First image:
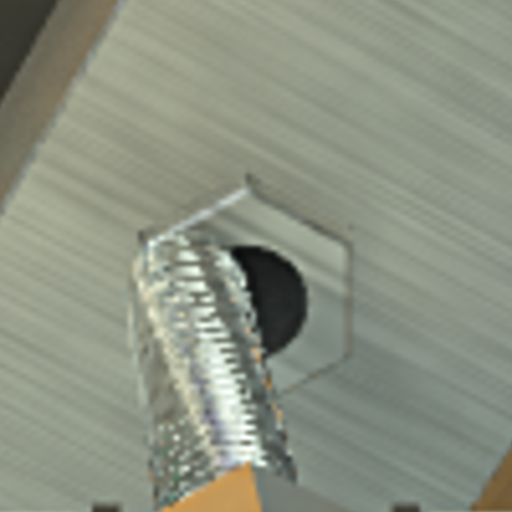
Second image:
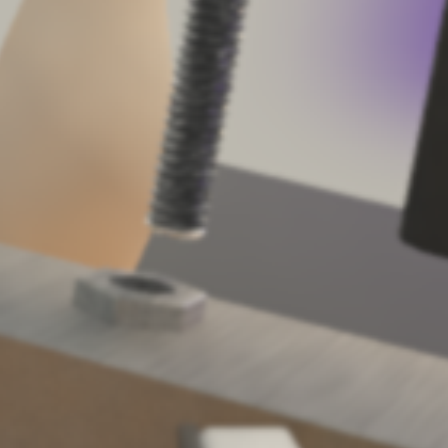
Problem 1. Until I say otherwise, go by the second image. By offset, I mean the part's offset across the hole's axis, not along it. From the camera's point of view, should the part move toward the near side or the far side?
Toward the near side.
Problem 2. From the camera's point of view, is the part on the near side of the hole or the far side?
The far side.
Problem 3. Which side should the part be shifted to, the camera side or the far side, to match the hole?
The camera side, 5.1 mm.
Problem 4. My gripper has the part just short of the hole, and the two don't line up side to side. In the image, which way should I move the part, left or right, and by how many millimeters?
Left, 2.8 mm
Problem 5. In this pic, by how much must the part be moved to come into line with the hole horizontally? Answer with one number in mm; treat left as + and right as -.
+2.8 mm
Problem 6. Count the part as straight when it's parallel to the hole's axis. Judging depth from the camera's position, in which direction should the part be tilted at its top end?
Away from the camera's position
